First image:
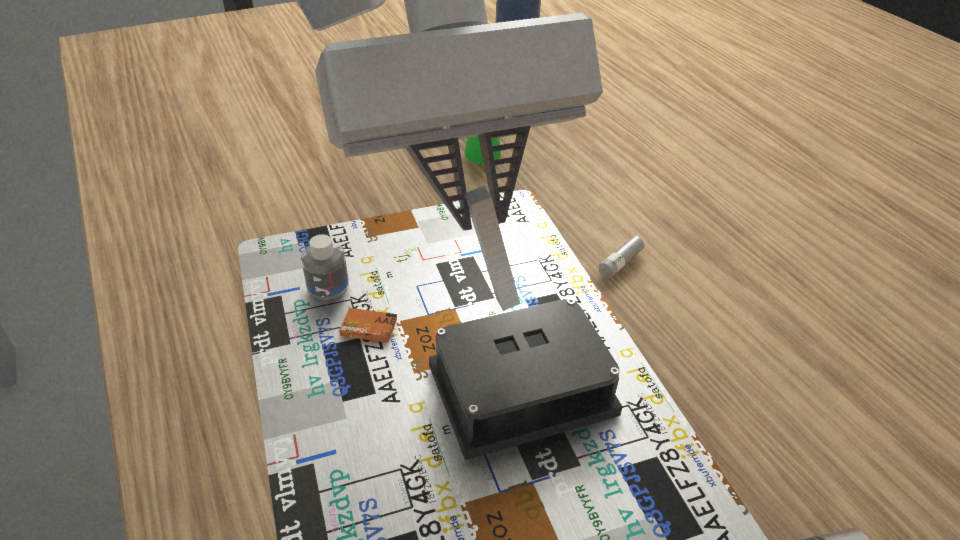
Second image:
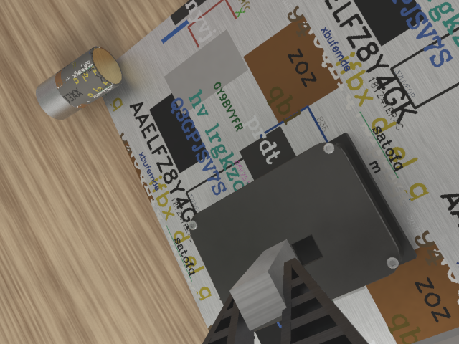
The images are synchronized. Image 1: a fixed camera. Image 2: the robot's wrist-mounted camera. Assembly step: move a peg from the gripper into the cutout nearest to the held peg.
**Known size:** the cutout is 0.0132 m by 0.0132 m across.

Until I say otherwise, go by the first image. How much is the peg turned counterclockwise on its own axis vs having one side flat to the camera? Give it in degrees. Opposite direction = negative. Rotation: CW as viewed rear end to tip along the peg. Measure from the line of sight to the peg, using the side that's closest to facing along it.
9.8
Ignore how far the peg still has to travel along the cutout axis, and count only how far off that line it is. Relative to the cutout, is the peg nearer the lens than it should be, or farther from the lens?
Nearer
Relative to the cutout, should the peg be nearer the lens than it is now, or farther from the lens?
Farther
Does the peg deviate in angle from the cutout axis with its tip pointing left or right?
Right
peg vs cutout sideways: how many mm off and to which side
0.9 mm, left
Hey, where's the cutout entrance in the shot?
[506, 344]
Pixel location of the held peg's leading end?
[508, 301]
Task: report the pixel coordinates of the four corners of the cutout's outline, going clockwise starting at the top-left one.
[494, 340], [512, 335], [519, 349], [501, 354]
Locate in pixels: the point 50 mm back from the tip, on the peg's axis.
[491, 242]
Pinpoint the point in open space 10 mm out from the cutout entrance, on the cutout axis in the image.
[507, 334]
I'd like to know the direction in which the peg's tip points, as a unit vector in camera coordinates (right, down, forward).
[0.22, 0.71, 0.67]
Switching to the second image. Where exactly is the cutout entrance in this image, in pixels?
[306, 250]
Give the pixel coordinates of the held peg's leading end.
[281, 256]
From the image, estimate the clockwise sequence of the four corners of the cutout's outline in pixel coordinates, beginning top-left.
[291, 244], [311, 235], [322, 256], [301, 266]
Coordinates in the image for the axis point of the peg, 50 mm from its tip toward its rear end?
[271, 276]
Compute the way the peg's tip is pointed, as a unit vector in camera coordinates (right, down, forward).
[0.19, 0.05, 0.98]
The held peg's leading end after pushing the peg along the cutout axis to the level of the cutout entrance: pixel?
[307, 240]
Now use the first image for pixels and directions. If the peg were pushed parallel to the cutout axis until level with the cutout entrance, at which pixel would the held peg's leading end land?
[504, 351]
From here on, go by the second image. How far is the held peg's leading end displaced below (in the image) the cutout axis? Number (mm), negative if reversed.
-5.8
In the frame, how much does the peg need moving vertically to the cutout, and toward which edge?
5.8 mm, toward the bottom edge
